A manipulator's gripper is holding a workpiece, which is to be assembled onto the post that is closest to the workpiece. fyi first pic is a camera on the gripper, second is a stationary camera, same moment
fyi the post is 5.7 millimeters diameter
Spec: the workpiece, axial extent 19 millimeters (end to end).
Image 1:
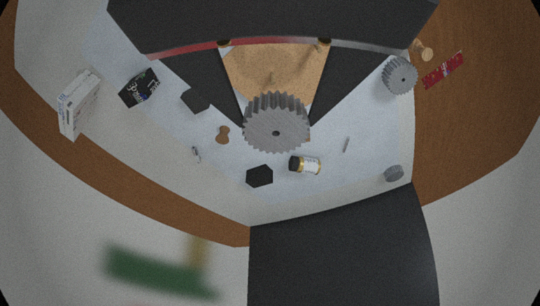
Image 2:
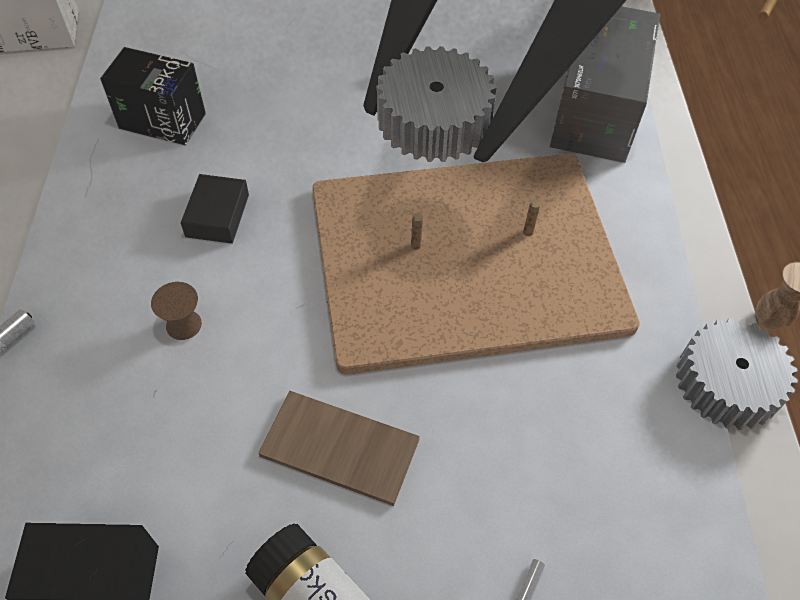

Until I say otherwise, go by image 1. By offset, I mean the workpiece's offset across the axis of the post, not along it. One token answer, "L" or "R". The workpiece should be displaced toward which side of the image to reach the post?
L

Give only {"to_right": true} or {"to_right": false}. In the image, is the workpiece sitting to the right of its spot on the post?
{"to_right": true}

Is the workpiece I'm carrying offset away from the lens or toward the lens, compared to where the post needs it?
It's offset toward the lens.
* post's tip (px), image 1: (272, 83)
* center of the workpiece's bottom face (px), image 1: (275, 116)
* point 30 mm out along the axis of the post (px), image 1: (272, 98)
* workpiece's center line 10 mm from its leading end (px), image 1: (275, 124)
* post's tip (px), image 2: (417, 216)
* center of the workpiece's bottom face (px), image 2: (434, 119)
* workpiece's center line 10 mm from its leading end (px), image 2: (435, 102)
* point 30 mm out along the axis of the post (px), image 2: (420, 177)
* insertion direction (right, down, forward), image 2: [-0.02, 0.55, 0.84]
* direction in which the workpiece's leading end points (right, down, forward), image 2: [-0.01, 0.53, 0.85]
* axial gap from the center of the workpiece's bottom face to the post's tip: 0.065 m
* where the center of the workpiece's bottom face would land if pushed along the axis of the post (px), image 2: (427, 211)
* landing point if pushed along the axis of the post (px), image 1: (274, 78)

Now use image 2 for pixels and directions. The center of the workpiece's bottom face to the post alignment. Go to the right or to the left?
left
